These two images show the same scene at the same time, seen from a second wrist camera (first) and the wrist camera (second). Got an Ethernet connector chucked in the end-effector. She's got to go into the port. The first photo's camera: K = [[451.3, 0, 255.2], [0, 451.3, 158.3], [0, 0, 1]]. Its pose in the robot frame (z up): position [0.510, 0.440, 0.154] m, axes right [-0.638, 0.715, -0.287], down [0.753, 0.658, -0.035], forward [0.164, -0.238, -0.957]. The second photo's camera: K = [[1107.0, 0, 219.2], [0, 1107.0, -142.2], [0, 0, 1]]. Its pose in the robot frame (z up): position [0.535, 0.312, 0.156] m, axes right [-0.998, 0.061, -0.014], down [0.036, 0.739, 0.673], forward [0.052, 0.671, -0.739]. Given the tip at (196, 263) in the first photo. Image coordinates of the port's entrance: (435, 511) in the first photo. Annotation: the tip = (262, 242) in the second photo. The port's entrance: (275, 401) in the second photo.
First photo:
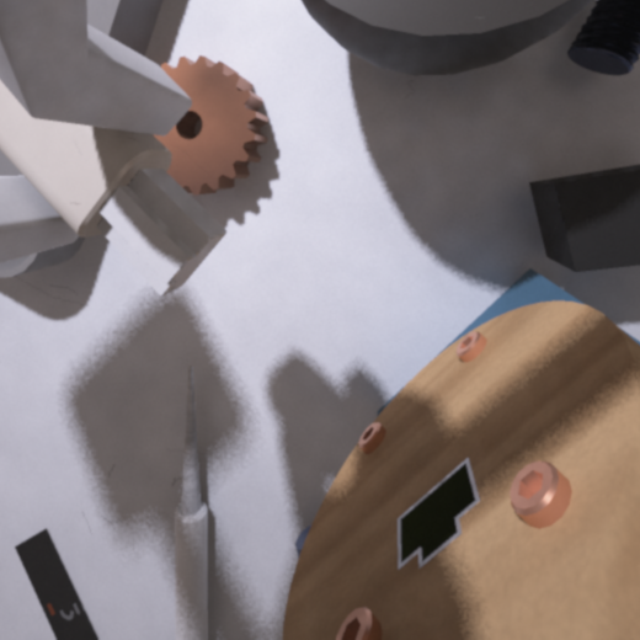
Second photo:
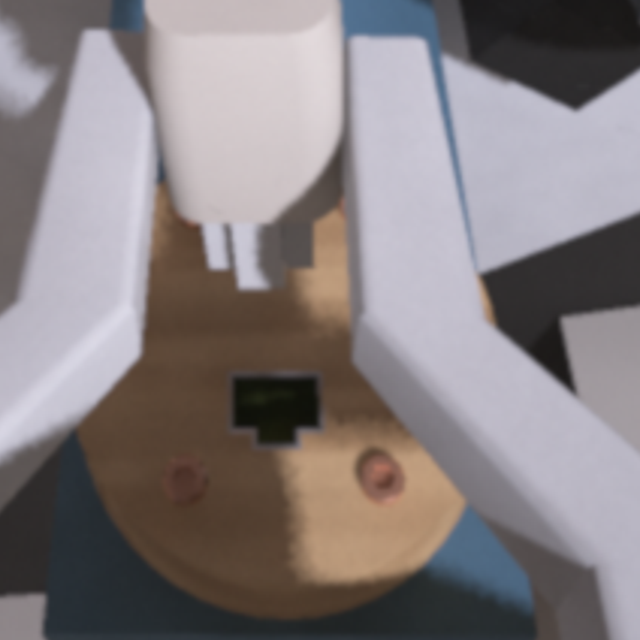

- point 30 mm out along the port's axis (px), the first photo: (264, 328)
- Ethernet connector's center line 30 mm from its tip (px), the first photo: (69, 134)
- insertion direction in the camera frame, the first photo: [0.71, 0.67, -0.24]
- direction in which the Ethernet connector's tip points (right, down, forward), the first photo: [0.72, 0.65, -0.24]
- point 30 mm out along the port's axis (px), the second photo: (272, 300)
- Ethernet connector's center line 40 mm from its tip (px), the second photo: (241, 15)
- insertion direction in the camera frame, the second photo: [0.05, 0.74, 0.67]
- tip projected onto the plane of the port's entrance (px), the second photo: (268, 400)
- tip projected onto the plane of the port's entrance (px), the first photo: (429, 514)

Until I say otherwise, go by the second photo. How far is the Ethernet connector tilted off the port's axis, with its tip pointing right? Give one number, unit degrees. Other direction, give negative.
1.5

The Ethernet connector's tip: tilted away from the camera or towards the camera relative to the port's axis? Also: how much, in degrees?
away, 0.1°

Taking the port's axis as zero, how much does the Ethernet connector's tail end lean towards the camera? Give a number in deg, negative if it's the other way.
0.1

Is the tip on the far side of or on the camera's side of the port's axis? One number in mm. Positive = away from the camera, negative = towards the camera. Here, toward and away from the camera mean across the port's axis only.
0.2

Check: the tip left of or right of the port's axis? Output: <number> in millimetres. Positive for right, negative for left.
-1.0

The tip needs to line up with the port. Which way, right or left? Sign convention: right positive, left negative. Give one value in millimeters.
1.0
